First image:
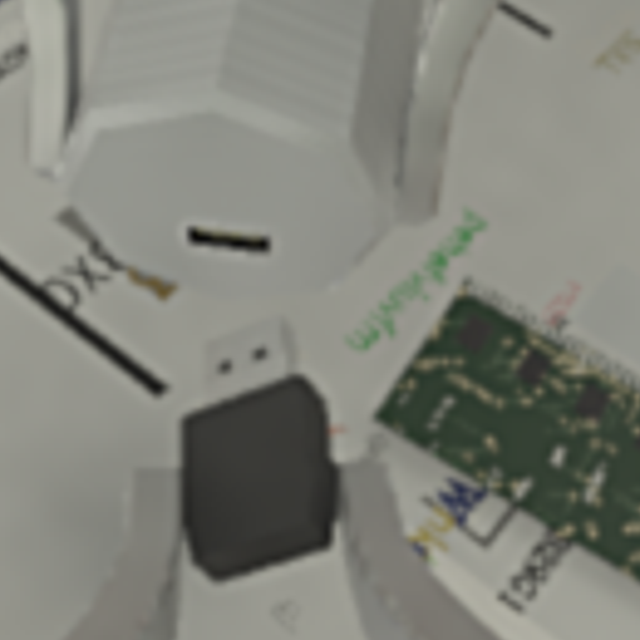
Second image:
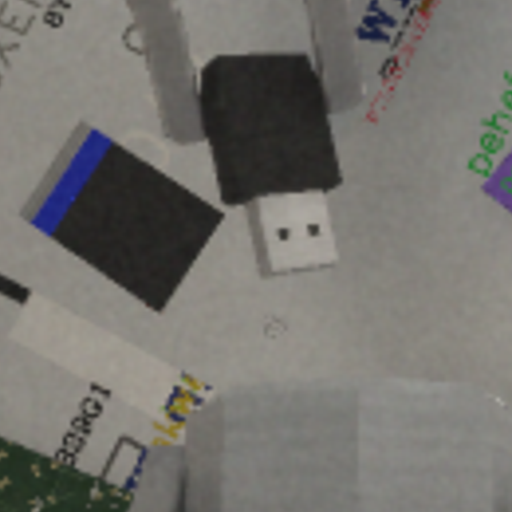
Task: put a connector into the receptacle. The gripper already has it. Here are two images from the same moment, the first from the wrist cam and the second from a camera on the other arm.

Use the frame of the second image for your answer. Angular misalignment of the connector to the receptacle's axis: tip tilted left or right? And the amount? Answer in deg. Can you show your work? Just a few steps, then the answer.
Tip at [300, 271]
30 mm back along its center line: [259, 84]
If it were straight, that would be at [300, 91]
The difference has a component of 40.3 px left
At about 6.32 px/mm, that's 40.3 / 6.32 = 6.4 mm
Its back end leans asin(6.4 / 30) = 12° that way, so its tip points right
Answer: 12° right
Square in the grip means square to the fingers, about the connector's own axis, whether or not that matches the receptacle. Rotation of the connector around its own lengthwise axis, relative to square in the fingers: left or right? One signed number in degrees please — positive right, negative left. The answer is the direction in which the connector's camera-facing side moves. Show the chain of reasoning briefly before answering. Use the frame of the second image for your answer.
Across its tip, its midline runs from [265, 276] to [332, 266]
Square in the fingers, that would run from [261, 279] to [338, 262]
So it's rolled about 28° right
Answer: +28
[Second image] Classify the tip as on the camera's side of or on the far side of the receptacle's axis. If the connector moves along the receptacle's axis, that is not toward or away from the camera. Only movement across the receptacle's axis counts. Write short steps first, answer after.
The second image: tip at [300, 271], receptacle at [343, 408]
The first image: tip at [248, 336], receptacle at [228, 240]
Let g be the gap along the axis, d the offset away from the second image's camera, and s the offset to the right in the second image
s ≈ -6.7 mm
In the second image it looks 21.1 mm out along the axis: 0.99 g - 0.15 d = 21.1
In the first image it looks 12.1 mm out along the axis: 0.83 g + 0.56 d + 0.08 s = 12.1
Solving: g = 20.2 mm, d = -7.4 mm
Answer: camera's side
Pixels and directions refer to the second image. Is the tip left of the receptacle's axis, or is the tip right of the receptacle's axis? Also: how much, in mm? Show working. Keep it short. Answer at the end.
Tip at [300, 271], receptacle at [343, 408]
Gap along the axis ≈ 20.2 mm
Pushed straight in, it lands at [299, 401]
Its miss has a component of 43.7 px left
Scale that way ≈ 6.56 px/mm
Offset = 43.7 / 6.56 = 6.7 mm
Answer: 6.7 mm left
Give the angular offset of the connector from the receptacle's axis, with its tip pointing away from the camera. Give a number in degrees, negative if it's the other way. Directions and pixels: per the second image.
+9
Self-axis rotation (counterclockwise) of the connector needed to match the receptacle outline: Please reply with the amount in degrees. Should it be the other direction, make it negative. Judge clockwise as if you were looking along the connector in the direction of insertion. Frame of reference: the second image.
-28
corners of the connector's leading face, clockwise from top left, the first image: [202, 342], [280, 312], [296, 331], [218, 360]
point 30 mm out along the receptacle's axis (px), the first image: [188, 418]
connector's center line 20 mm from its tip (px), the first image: [256, 459]
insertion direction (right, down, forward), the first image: [0.19, -0.83, 0.53]
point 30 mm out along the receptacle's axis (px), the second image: [342, 225]
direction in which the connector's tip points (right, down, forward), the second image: [0.21, 0.97, -0.08]
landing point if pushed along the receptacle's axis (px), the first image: [273, 217]
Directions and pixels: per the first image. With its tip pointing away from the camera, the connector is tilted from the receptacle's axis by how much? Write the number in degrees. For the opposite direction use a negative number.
+11
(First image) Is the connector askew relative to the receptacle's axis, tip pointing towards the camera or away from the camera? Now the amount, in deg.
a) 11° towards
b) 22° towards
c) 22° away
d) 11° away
d
